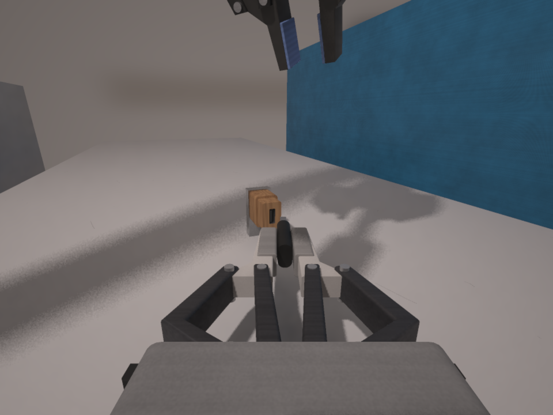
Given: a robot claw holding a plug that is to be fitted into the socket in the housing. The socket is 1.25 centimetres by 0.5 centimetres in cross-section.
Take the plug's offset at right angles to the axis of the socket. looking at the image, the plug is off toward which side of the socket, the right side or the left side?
the right side
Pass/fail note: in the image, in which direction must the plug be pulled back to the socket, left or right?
Left
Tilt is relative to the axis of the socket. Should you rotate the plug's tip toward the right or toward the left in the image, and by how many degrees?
Toward the left, 21.3°
